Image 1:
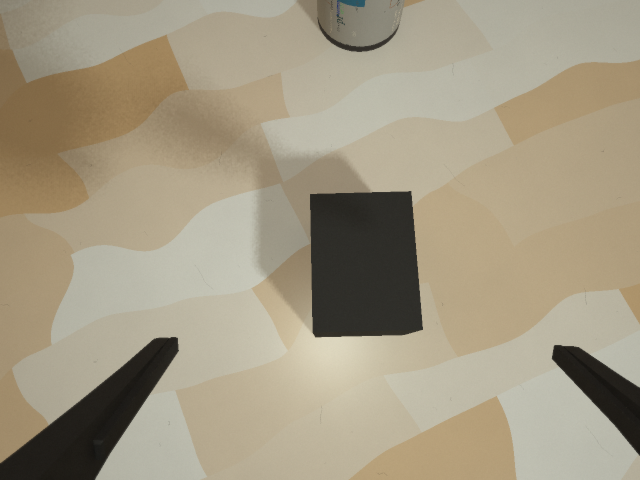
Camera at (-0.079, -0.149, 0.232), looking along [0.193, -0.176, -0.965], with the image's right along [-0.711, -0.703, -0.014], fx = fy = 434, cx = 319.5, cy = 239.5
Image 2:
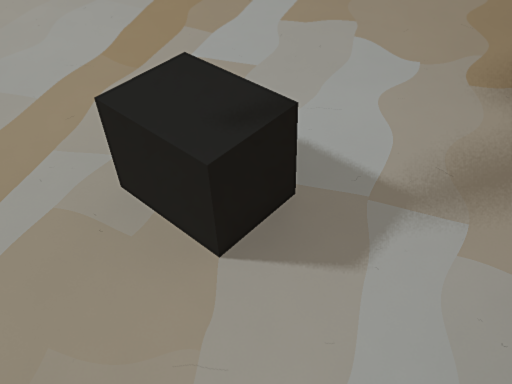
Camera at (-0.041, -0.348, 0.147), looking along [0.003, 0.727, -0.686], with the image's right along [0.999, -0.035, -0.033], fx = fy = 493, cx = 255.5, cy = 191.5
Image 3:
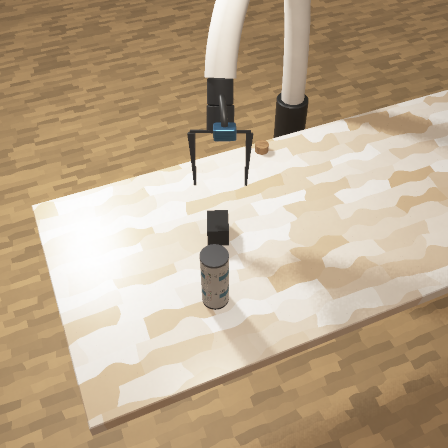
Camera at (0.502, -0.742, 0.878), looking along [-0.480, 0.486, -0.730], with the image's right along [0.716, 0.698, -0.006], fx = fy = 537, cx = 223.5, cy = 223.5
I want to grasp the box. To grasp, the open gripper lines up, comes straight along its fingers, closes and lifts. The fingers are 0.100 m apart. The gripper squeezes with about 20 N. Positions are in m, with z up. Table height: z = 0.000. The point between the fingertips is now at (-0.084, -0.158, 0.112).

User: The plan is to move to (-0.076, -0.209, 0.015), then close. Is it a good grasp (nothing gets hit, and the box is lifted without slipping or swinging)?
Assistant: Yes
